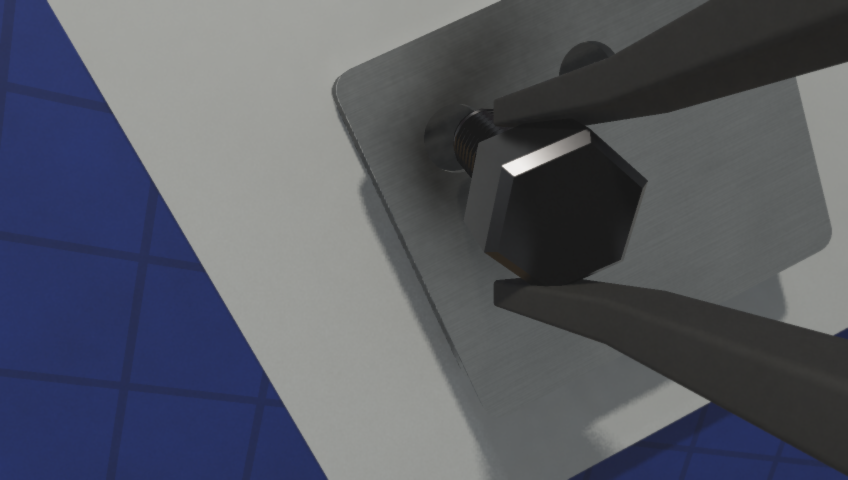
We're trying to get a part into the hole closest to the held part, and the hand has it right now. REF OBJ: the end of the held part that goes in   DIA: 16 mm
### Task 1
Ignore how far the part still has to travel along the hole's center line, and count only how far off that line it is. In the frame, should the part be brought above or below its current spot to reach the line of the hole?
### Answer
Below
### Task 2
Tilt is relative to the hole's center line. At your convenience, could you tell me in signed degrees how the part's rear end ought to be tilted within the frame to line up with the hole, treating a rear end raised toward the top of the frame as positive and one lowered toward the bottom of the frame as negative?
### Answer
+11°
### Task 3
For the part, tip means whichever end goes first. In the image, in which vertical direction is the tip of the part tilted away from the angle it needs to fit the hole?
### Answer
Up
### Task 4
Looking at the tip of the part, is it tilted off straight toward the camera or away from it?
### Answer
Toward
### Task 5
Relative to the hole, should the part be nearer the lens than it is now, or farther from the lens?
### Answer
Nearer
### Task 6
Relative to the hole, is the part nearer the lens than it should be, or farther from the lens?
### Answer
Farther
